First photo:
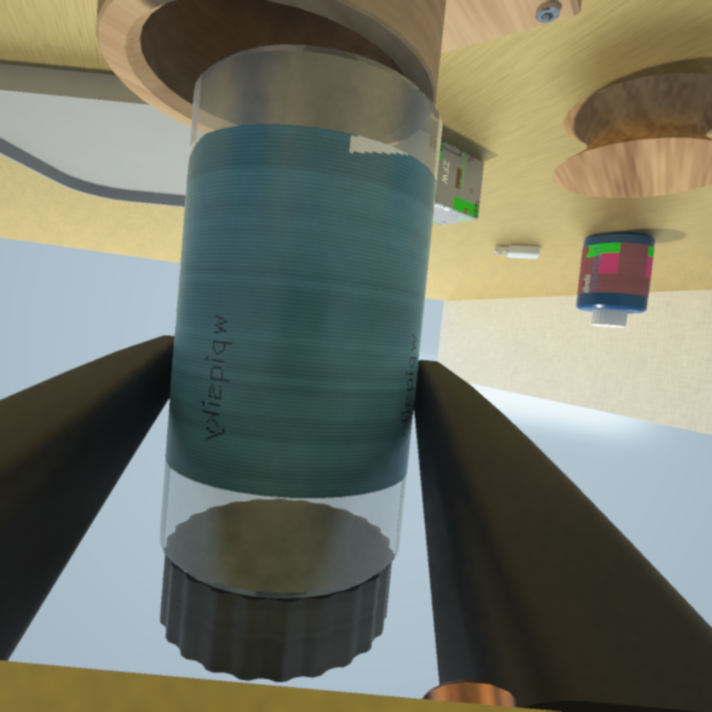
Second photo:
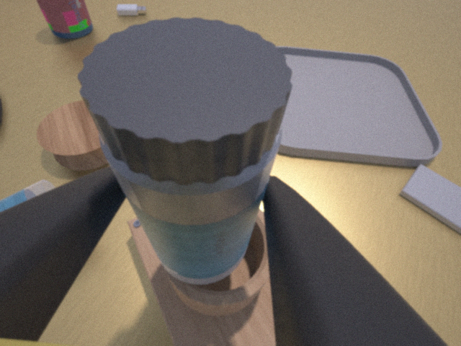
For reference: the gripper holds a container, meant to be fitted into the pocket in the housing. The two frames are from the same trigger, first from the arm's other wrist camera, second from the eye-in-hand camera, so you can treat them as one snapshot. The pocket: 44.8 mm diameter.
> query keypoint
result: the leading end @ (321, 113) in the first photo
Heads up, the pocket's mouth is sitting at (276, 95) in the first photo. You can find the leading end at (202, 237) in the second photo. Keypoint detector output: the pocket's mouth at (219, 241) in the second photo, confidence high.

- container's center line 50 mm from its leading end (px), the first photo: (296, 389)
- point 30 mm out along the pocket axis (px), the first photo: (261, 263)
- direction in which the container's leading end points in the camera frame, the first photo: [0.10, -0.99, -0.05]
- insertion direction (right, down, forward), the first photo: [0.10, -0.99, -0.05]
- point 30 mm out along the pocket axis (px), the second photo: (221, 213)
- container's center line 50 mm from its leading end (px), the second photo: (198, 179)
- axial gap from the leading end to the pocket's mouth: 2 mm
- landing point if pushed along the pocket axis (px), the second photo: (202, 239)
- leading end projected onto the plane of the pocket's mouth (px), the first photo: (322, 100)
